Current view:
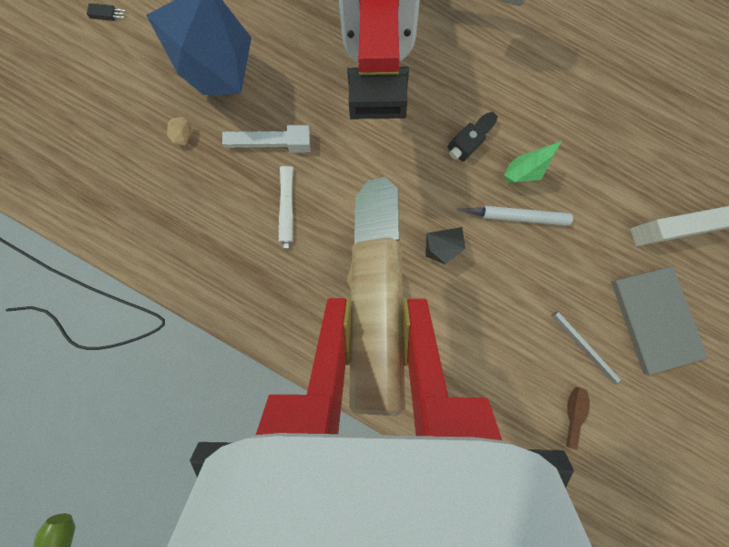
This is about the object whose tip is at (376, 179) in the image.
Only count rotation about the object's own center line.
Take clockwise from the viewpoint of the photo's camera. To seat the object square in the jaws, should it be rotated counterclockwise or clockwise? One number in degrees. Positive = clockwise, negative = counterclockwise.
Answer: 22
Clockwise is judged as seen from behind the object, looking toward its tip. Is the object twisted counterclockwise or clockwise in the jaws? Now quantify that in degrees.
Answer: 22° counterclockwise
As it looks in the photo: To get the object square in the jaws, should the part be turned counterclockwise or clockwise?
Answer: Clockwise
